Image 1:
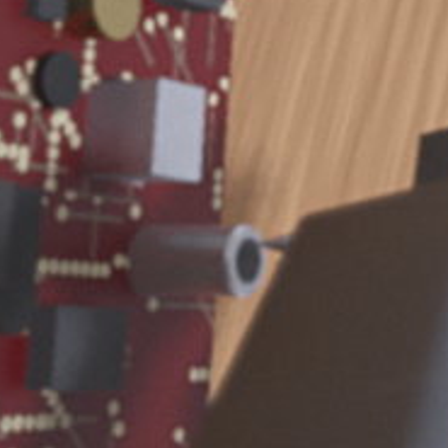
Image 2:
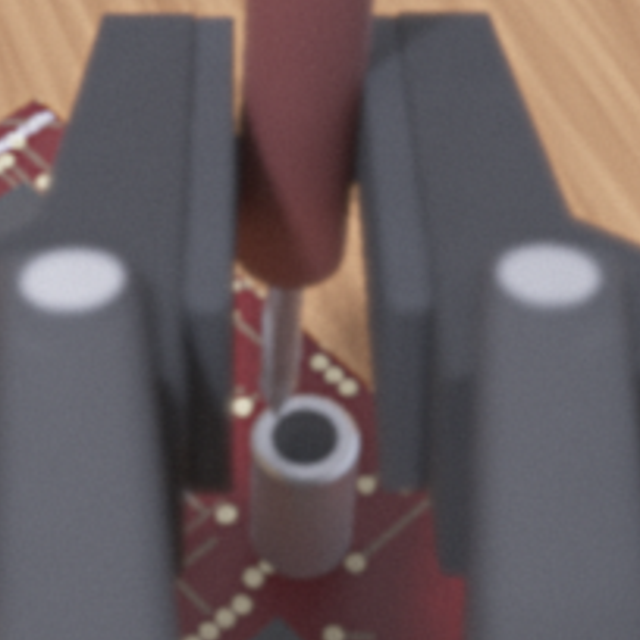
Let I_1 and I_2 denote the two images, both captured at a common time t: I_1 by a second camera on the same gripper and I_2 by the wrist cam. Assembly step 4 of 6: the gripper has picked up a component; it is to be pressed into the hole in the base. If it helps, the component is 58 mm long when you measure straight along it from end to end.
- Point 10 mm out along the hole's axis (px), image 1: [330, 261]
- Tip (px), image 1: [258, 243]
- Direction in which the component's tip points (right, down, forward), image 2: [-0.06, 0.73, 0.68]
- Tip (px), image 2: [275, 416]
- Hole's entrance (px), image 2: [305, 436]
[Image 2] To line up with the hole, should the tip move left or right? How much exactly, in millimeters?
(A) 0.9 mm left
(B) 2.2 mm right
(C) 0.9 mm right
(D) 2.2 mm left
B
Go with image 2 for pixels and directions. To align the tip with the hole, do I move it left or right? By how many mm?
Right, 2.2 mm
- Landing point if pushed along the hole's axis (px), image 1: [241, 244]
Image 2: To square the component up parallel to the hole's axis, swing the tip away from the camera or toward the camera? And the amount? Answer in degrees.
Away, 1.3°
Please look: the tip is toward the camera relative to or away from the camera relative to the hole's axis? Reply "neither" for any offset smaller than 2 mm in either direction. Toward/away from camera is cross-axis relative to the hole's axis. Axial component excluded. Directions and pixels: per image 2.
neither
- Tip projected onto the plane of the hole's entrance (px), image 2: [274, 433]
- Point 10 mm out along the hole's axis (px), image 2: [308, 352]
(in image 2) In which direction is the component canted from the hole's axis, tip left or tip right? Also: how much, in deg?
Left, 2.0°
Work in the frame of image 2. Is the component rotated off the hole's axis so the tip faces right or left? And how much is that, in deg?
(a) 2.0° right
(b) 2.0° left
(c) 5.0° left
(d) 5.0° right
b
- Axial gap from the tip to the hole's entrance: 2.1 mm
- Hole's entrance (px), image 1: [248, 261]
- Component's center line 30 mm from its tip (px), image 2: [299, 123]
